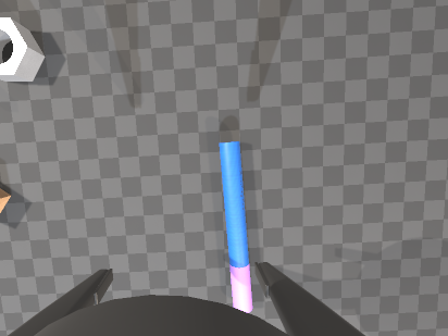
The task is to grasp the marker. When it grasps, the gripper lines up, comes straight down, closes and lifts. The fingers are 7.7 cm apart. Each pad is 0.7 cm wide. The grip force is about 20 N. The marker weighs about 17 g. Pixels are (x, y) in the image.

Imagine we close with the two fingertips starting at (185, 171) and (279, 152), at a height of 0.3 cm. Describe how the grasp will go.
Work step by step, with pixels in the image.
Way in: clear.
The fingers overlap it by 1.4 cm from their tips.
Width at the pads: 1.5 cm
Once gripped, the pads press on it about 5° from head-on.
Weight: about 17 g
Center of mass: (236, 228), 5.3 cm horizontally from the middle of where it's gripped
The pads can hold that.
Answer: It's held firmly, and lifts cleanly.
